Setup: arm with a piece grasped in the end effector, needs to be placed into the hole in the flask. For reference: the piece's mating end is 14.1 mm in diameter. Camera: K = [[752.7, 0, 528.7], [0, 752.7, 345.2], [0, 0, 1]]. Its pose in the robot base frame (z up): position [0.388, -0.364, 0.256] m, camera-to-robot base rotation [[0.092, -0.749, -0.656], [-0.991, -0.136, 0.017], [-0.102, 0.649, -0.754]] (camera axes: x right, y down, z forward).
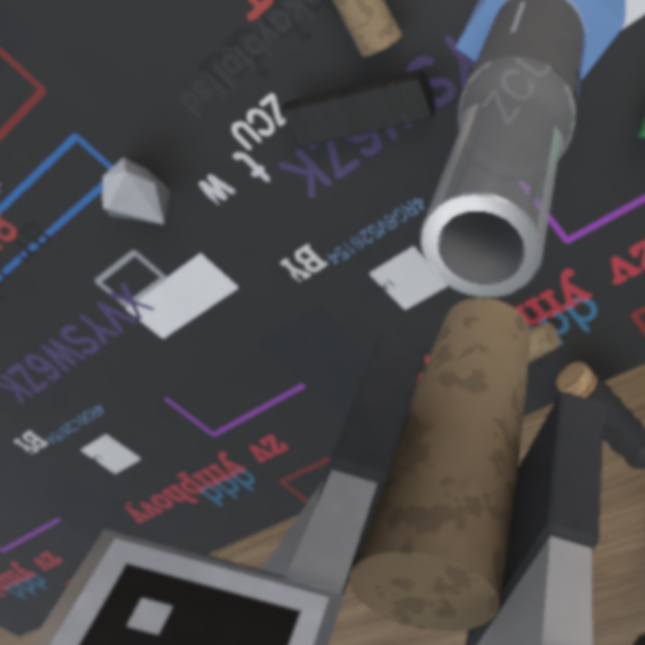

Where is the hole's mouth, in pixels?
x=480, y=248
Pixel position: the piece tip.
x=486, y=331
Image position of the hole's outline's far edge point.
x=472, y=283
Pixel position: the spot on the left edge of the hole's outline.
x=437, y=237
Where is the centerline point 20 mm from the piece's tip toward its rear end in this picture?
x=459, y=446
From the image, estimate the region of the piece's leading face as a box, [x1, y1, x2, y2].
[444, 298, 530, 363]
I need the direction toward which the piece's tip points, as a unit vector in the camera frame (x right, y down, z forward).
[0.12, -0.68, 0.72]
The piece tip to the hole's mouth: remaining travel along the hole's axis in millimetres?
26.1 mm
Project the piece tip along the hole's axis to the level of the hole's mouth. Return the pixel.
x=510, y=229
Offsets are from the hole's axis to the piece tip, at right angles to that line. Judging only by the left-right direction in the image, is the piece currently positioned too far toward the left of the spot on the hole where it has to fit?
No
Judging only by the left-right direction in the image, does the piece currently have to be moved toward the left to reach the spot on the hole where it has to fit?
Yes
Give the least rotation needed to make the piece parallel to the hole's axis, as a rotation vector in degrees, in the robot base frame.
[1, 2, 0]
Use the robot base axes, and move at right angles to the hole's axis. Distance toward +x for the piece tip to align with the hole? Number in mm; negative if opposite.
-4.5
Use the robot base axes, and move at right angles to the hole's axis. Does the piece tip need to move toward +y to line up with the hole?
yes
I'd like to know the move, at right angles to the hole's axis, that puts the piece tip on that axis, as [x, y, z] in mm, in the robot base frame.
[-4.5, 4.6, 0.0]
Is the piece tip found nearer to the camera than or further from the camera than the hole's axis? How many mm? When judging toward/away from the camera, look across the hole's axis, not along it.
5.1 mm nearer
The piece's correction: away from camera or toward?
Away from the camera.
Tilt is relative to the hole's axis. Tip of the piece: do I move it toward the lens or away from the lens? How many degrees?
Away from the lens, 3°
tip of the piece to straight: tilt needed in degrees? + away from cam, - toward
+3°
